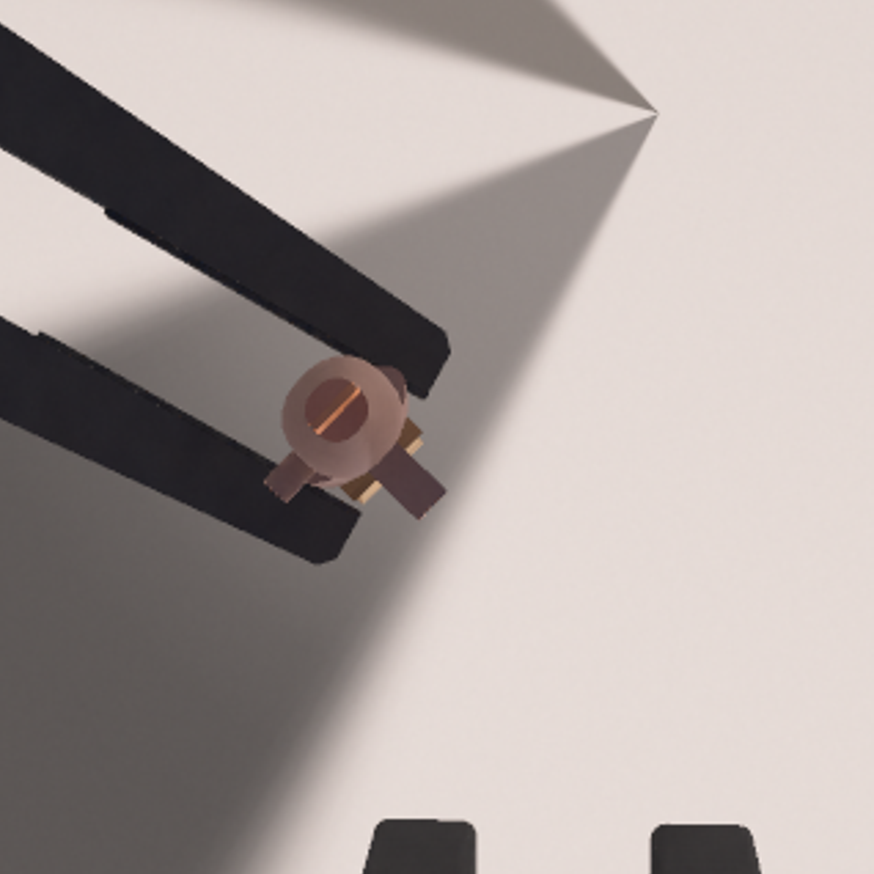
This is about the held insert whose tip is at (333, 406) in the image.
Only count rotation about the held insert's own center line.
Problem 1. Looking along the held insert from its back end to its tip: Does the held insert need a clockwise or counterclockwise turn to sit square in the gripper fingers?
clockwise
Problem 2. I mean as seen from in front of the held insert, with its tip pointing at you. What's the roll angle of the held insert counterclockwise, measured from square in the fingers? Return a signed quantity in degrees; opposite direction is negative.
-15
